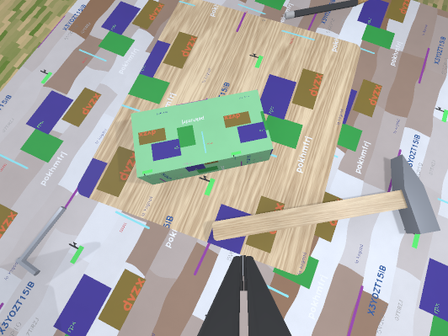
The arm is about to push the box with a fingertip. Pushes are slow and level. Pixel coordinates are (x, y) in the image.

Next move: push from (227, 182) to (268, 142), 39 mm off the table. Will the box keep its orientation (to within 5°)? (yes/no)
no
